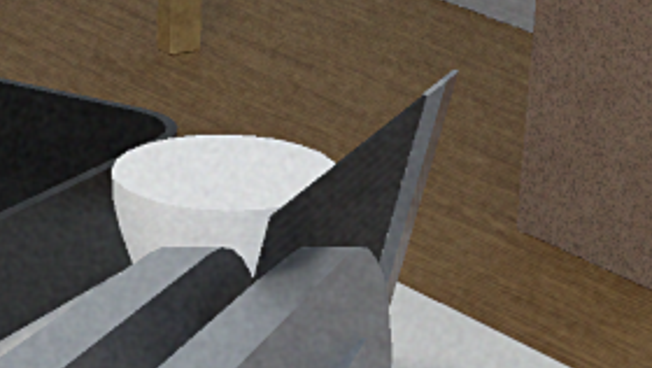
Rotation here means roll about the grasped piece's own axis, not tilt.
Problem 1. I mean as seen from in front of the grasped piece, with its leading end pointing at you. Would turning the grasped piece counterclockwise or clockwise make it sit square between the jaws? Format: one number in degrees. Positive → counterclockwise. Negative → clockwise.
-19.9
